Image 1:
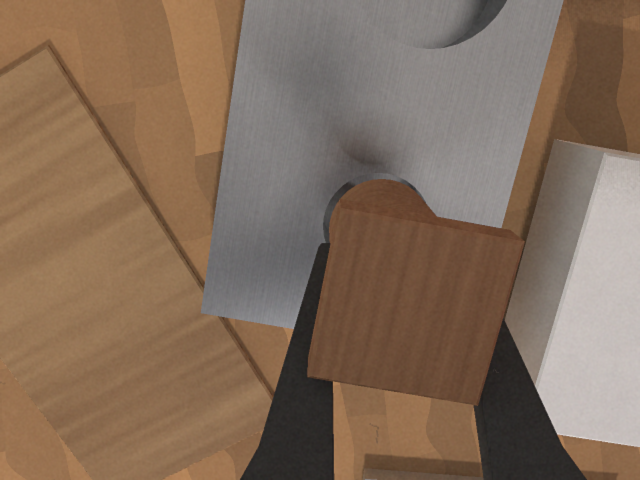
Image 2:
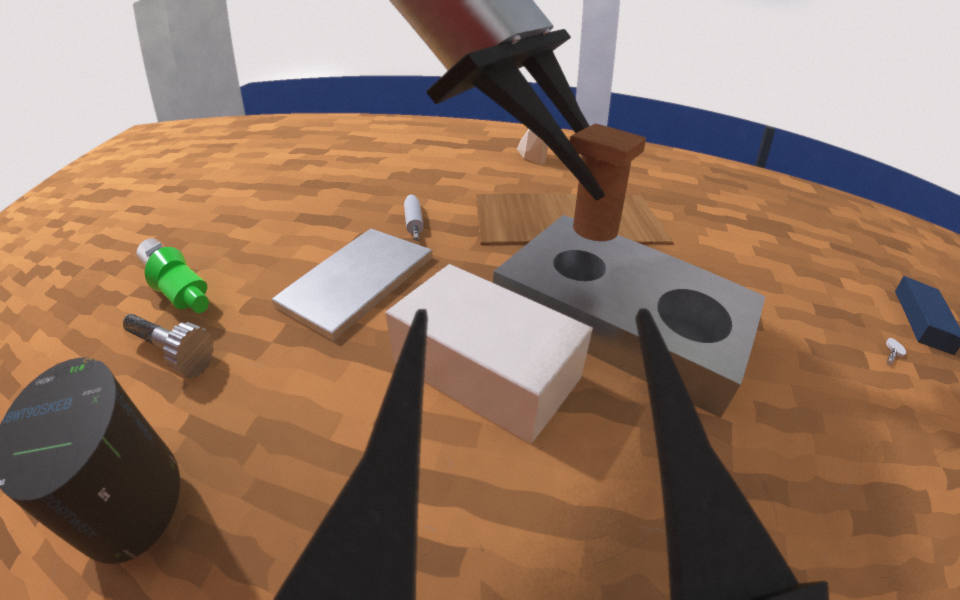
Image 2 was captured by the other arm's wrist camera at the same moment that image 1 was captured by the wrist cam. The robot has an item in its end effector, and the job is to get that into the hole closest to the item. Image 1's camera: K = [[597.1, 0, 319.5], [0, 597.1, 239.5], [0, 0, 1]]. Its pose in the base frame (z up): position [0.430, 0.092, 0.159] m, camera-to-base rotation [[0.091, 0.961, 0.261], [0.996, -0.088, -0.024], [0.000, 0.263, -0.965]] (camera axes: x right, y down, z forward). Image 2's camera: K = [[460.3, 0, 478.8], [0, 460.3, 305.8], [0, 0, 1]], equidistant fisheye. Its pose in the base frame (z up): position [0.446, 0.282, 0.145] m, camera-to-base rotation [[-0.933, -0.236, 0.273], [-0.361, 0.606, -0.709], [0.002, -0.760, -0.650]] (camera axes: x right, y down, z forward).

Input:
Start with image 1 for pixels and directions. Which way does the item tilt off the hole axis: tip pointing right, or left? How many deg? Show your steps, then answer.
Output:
Tip at (380, 229)
30 mm back along its center line: (399, 277)
If it were straight, that would be at (399, 277)
The difference has a component of 0.0 px right
At about 6.52 px/mm, that's 0.0 / 6.52 = 0.0 mm
Its tail end leans asin(0.0 / 30) = 0° that way
Answer: 0 degrees
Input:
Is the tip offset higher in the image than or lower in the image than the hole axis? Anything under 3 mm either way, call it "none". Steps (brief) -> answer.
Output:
Tip at (380, 229), hole at (376, 226)
Gap along the axis ≈ 20.4 mm
Pushed straight in, it lands at (371, 208)
Its miss has a component of 18.1 px toward the top of the picture
Scale that way ≈ 4.14 px/mm
Offset = 18.1 / 4.14 = 4.4 mm
Answer: higher
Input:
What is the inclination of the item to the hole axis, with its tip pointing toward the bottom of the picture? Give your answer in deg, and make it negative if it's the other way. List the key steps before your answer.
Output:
Tip at (380, 229)
30 mm back along its center line: (399, 277)
If it were straight, that would be at (399, 277)
The difference has a component of 0.0 px toward the bottom of the picture
At about 6.19 px/mm, that's 0.0 / 6.19 = 0.0 mm
Its tail end leans asin(0.0 / 30) = 0° that way
Answer: 0
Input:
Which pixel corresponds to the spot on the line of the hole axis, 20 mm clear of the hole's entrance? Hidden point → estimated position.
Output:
(385, 249)
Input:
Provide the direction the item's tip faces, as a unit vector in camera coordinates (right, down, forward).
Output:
[0.00, -0.26, 0.96]
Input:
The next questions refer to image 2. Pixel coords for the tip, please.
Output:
(595, 228)
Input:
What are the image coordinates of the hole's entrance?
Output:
(579, 264)
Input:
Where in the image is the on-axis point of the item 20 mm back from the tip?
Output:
(602, 188)
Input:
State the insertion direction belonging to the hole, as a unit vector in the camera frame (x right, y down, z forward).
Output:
[0.00, 0.76, 0.65]
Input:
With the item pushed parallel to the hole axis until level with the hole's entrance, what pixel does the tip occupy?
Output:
(589, 266)
